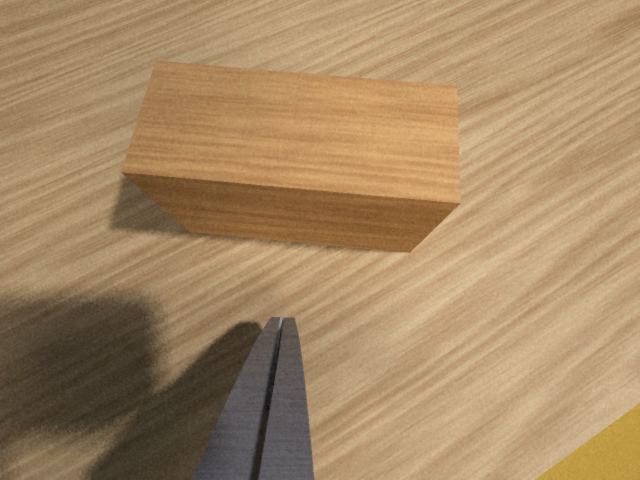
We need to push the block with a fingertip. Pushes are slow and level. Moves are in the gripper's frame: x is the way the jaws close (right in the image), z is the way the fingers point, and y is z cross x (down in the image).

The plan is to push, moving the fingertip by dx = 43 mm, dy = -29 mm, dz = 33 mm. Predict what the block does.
It slides, and turns counterclockwise by about 20° (seen from above).
